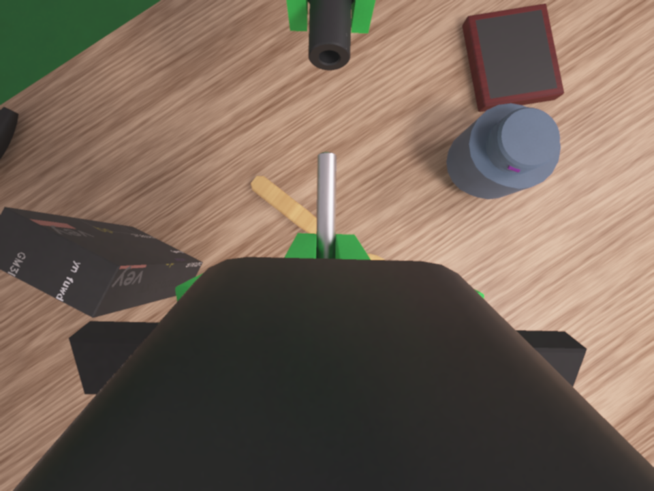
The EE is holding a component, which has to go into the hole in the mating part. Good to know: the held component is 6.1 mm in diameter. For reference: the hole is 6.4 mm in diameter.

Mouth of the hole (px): (329, 58)
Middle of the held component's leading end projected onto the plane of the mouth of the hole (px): (328, 61)
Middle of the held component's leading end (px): (326, 154)

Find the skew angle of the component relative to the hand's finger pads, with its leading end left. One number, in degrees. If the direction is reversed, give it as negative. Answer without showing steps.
1
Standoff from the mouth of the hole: 30.0 mm
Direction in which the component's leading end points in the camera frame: [0.01, -1.00, 0.02]

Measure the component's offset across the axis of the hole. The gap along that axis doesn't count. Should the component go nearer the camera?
Yes

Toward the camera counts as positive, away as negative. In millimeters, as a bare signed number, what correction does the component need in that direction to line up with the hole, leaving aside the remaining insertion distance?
1.8
